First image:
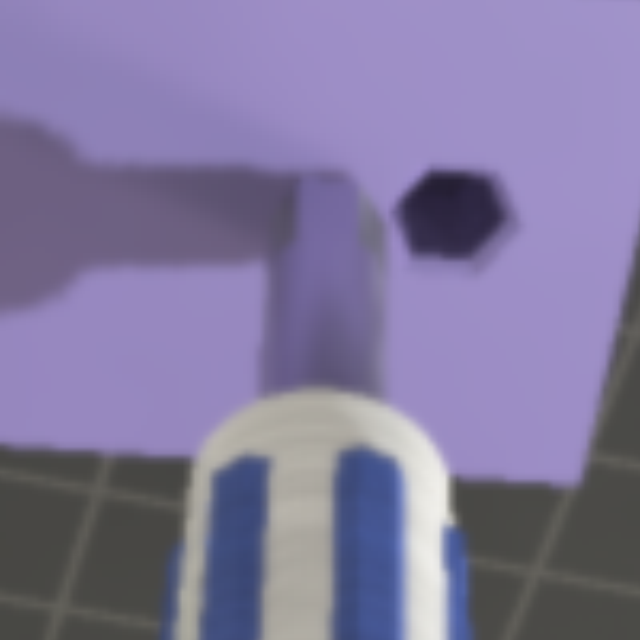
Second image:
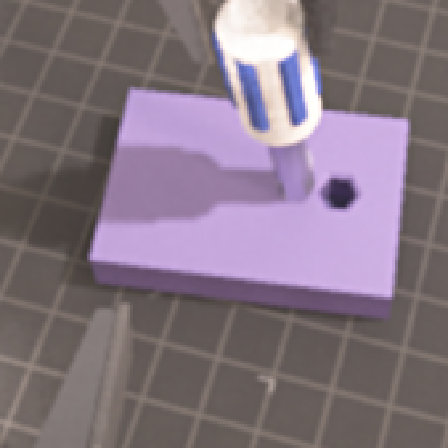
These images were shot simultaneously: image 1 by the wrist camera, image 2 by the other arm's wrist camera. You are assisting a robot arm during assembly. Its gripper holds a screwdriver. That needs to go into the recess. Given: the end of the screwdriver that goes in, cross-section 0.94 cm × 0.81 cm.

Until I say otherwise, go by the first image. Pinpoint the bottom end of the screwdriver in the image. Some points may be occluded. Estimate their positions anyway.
[327, 218]
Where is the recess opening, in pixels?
[450, 222]
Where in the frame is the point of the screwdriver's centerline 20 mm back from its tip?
[323, 359]
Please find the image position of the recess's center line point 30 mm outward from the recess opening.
[501, 444]
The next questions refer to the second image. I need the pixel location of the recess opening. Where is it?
[337, 191]
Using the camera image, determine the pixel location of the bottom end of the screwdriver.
[297, 186]
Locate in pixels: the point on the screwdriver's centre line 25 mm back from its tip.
[285, 136]
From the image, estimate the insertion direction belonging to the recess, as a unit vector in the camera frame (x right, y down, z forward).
[0.01, 0.57, 0.82]
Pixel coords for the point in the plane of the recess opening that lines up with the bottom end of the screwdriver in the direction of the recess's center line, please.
[297, 187]
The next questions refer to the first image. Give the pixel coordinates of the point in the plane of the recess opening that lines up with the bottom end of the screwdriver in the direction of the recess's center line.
[327, 215]
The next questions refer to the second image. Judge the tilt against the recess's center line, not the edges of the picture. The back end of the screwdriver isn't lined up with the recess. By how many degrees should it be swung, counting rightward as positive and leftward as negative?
+6°
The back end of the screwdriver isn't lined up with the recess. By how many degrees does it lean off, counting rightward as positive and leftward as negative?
-6°
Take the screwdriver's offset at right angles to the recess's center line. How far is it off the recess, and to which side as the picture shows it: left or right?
10.0 mm to the left
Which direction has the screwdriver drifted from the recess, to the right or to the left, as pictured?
It has drifted to the left.
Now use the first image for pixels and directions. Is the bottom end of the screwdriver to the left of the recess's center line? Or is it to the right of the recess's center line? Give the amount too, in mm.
9.6 mm left
